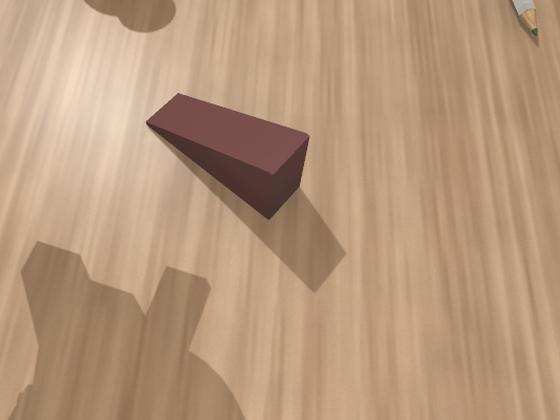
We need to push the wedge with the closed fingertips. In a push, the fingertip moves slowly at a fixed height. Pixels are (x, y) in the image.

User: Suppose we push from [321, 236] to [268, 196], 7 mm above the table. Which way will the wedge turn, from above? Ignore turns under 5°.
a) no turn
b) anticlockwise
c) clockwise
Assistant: a
